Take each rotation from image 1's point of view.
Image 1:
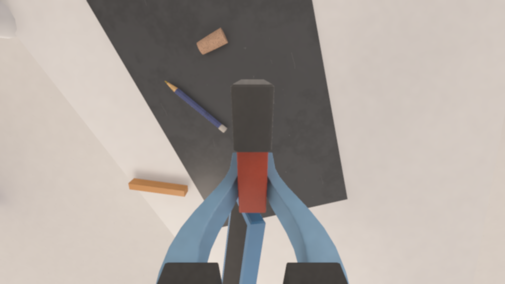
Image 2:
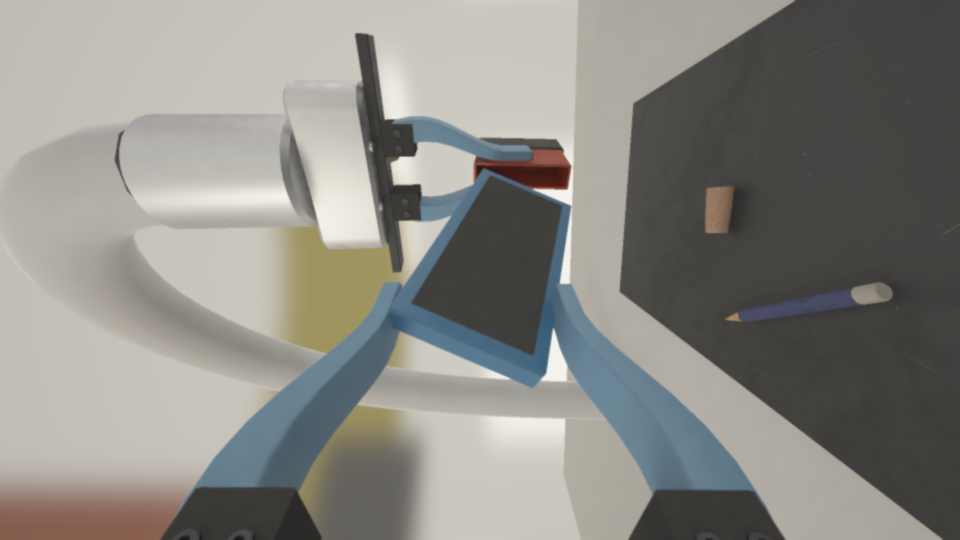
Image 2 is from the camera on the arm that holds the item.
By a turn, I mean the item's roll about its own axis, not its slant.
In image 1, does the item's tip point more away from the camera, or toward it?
toward
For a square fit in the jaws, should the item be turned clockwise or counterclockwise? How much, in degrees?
clockwise, 16.2 degrees
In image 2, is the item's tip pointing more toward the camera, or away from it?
away
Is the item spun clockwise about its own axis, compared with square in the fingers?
no
